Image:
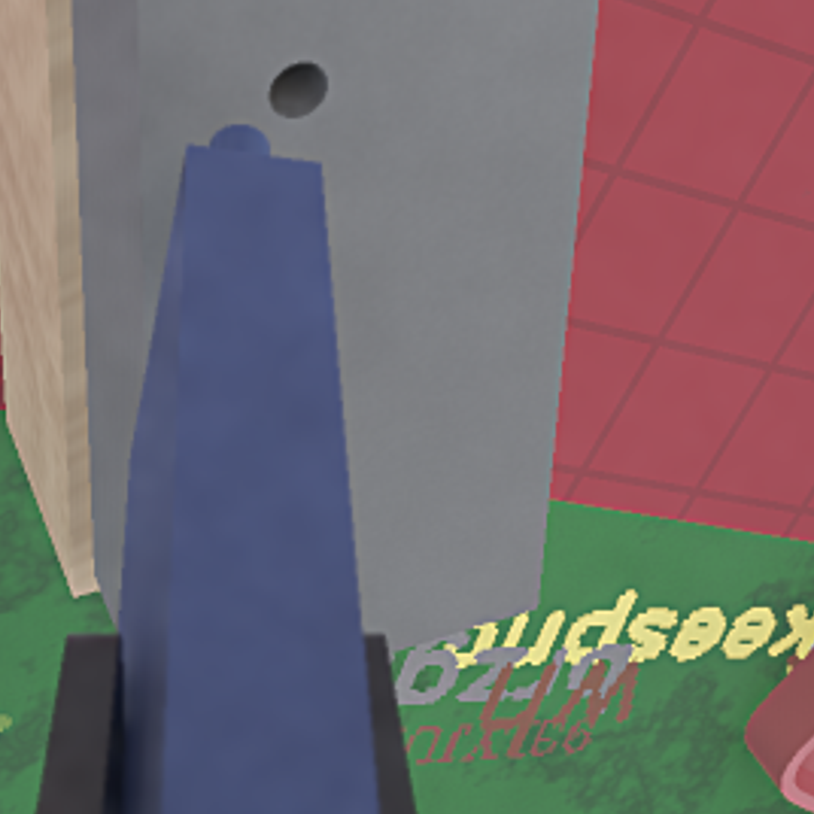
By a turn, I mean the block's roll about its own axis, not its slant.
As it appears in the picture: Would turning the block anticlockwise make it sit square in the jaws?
yes
